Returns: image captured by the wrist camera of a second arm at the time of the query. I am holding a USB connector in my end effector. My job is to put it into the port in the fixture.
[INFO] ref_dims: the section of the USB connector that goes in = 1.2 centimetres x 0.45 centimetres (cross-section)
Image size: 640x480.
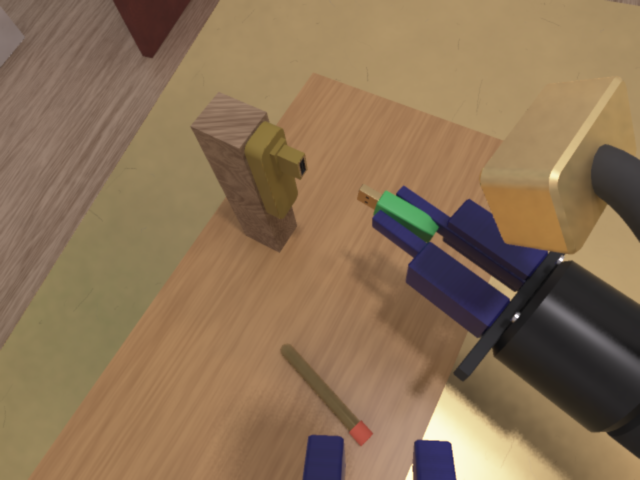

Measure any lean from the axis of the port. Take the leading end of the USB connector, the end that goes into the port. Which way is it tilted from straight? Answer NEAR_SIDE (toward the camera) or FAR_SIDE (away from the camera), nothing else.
NEAR_SIDE
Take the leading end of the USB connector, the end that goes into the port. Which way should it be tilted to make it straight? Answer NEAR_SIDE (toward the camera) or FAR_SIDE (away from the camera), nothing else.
FAR_SIDE
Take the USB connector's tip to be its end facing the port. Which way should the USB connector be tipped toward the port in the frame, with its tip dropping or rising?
dropping
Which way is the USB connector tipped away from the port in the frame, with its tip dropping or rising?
rising
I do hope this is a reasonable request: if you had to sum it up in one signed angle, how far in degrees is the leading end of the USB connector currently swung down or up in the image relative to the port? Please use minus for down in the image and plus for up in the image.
+5.9°
